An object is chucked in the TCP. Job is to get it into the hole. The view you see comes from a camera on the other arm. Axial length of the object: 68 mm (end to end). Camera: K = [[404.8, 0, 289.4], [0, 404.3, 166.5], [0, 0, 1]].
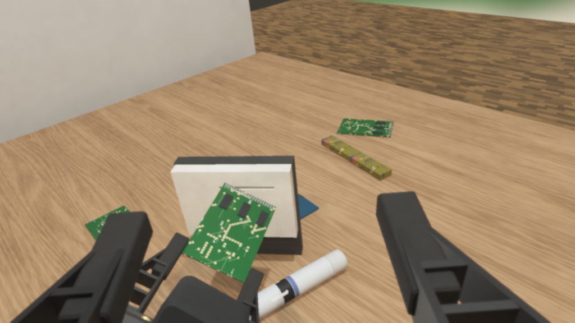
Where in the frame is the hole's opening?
(246,188)

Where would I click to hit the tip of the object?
(250,195)

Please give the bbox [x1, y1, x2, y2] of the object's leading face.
[224, 182, 276, 208]

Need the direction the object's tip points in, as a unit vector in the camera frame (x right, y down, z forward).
[0.26, -0.59, 0.76]

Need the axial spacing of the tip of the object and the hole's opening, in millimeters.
8.8 mm

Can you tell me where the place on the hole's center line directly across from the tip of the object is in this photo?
(243,195)

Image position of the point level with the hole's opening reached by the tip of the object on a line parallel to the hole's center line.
(252,188)

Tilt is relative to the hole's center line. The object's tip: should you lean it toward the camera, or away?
away

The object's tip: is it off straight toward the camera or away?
Toward, by 7°.

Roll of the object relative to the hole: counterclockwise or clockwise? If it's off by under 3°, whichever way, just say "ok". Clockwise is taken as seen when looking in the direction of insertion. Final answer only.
Clockwise

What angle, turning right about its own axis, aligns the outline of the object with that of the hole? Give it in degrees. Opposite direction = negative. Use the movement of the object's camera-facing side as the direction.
-27

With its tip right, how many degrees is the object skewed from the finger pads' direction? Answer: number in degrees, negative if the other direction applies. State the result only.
0

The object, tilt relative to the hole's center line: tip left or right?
Right
